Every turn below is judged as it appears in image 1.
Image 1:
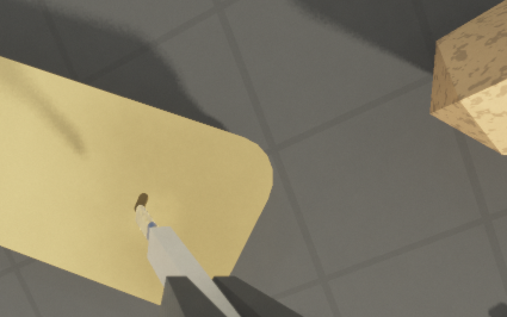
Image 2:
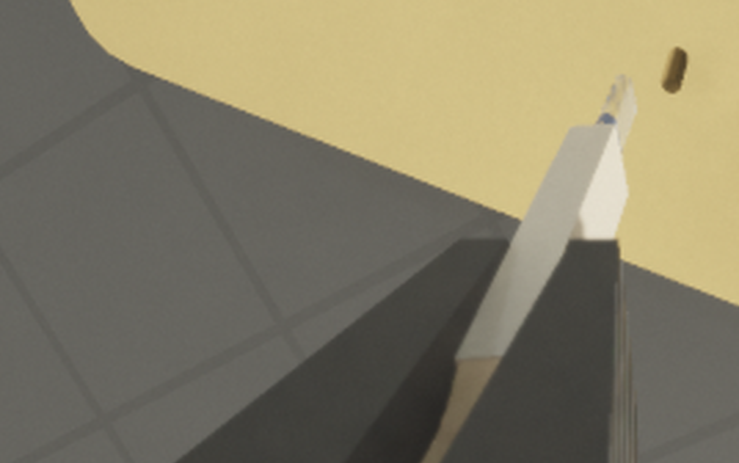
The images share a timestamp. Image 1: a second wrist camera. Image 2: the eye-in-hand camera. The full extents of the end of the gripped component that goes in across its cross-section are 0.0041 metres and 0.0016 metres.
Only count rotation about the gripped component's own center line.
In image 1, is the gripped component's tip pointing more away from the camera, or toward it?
away
